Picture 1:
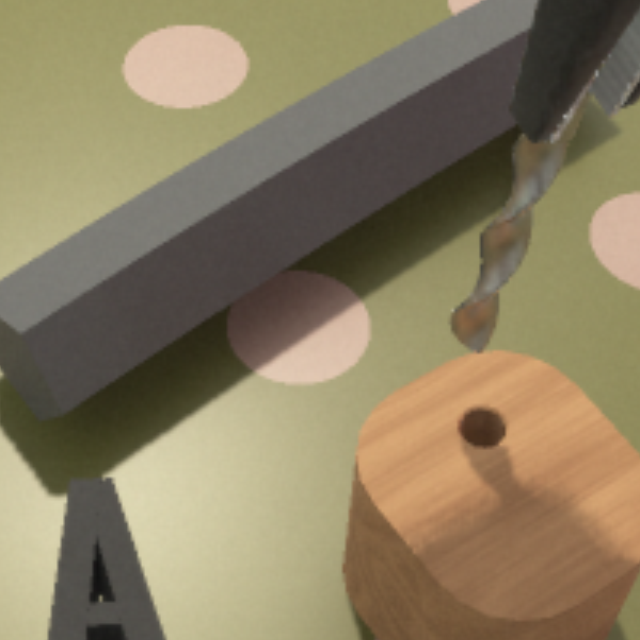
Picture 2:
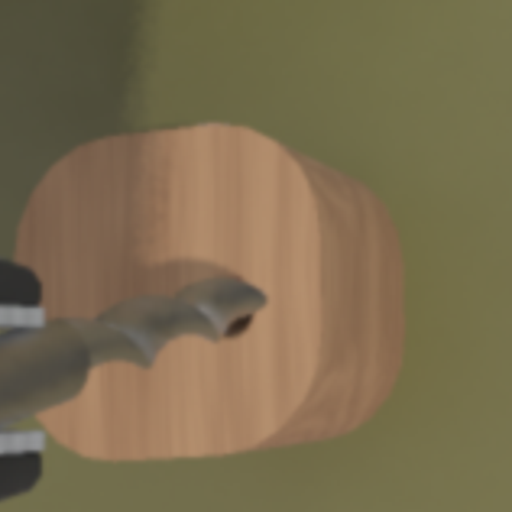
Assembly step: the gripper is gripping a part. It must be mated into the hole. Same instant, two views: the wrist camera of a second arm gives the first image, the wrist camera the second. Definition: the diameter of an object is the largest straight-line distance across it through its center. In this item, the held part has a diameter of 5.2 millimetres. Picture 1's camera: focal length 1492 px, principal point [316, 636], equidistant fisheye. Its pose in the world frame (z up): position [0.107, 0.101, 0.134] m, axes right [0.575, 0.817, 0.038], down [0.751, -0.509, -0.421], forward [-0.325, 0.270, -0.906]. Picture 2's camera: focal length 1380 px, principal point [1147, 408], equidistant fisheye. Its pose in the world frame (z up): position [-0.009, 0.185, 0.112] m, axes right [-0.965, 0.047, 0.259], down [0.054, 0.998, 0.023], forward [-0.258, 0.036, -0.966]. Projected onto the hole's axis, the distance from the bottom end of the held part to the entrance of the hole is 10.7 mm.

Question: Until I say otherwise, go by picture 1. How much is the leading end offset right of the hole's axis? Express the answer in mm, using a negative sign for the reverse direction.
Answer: -4.1

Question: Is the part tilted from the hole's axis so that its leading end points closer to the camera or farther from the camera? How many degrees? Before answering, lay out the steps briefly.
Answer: If it were straight, the part would be seen about 37° from end-on
It's seen about 44° from end-on
Its tail end leans 44 - 37 = 7° farther from the camera, so its leading end points closer to the camera
Final answer: Closer, 7°

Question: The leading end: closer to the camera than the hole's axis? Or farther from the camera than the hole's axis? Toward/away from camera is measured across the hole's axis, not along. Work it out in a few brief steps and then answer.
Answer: Picture 1: leading end at [466, 337], hole at [483, 427]
Picture 2: leading end at [241, 301], hole at [226, 306]
Let g be the gap along the axis, d the offset away from picture 1's camera, and s the offset to the right in picture 1
s ≈ -4.1 mm
In picture 1 it looks 9.5 mm out along the axis: 0.56 g + 0.83 d + 0.02 s = 9.5
In picture 2 it looks -1.2 mm out along the axis: 0.4 g - 0.72 d + 0.57 s = -1.2
Solving: g = 10.7 mm, d = 4.3 mm
Final answer: Farther

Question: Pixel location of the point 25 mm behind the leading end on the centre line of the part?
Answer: [528, 178]

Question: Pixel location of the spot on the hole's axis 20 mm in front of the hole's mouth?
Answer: [508, 325]

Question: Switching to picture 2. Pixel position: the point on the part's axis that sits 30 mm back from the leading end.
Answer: [74, 355]

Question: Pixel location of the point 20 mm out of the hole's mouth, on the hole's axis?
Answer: [133, 295]

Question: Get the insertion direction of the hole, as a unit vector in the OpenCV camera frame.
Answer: [-0.26, -0.02, 0.97]

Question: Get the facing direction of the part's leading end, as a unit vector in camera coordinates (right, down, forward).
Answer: [-0.25, -0.18, 0.95]

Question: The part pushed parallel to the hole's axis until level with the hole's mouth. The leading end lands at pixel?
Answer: [284, 307]

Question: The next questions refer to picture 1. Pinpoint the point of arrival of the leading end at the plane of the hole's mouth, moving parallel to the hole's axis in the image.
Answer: [455, 390]
